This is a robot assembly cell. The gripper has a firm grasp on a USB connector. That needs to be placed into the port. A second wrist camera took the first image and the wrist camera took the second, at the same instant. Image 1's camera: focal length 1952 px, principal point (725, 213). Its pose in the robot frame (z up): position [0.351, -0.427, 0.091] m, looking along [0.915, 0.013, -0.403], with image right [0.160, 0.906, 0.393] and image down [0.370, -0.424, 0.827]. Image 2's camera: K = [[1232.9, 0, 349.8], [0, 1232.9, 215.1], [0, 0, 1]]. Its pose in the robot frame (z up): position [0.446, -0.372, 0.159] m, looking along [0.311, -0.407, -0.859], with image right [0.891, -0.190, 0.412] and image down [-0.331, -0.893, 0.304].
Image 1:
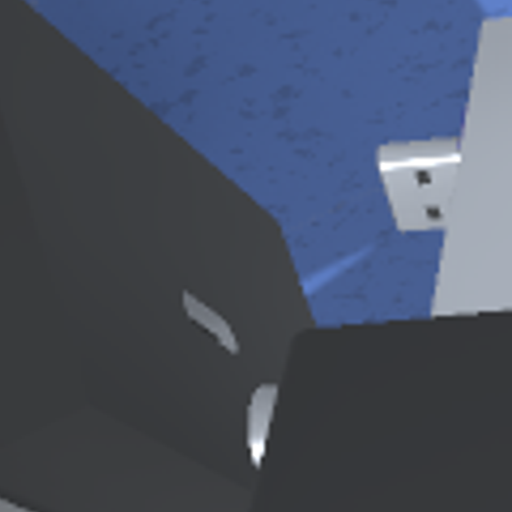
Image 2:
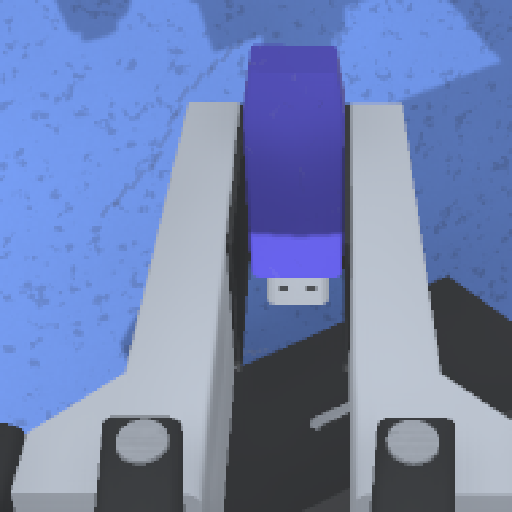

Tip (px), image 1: (388, 189)
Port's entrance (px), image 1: (210, 323)
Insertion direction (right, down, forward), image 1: [-0.90, 0.44, 0.02]
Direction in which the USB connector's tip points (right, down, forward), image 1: [-0.99, 0.10, 0.07]
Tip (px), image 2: (298, 299)
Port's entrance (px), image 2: (339, 413)
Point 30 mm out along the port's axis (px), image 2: (286, 222)
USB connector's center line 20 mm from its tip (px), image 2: (295, 184)
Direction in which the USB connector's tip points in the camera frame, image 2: [-0.01, 0.75, 0.66]
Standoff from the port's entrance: 1.7 cm
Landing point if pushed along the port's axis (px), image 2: (327, 402)
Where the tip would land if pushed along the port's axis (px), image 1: (195, 283)
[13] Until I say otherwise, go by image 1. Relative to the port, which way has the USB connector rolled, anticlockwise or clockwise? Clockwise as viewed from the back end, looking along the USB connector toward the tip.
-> Clockwise
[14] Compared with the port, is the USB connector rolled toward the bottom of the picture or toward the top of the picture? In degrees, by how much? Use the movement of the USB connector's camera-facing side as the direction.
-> 26° up
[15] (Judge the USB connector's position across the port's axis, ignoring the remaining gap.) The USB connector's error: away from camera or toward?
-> Away from the camera.
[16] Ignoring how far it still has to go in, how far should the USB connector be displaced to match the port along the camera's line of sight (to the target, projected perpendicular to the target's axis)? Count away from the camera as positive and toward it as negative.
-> -1 mm
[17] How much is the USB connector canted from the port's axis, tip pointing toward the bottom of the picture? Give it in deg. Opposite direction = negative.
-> -20
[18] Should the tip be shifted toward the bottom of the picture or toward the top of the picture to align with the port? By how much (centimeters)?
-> 0.3 cm down
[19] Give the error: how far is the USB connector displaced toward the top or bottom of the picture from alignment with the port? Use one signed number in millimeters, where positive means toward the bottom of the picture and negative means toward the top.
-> -3 mm
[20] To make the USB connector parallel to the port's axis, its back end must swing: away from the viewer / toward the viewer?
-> Away
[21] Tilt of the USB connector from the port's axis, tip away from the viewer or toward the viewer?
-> Away
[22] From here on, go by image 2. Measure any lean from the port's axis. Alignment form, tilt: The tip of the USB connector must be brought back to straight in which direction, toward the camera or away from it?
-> The tip must be brought back 18° toward the camera.
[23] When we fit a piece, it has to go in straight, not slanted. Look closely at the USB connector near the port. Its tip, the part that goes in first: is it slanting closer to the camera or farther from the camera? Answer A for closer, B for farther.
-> B
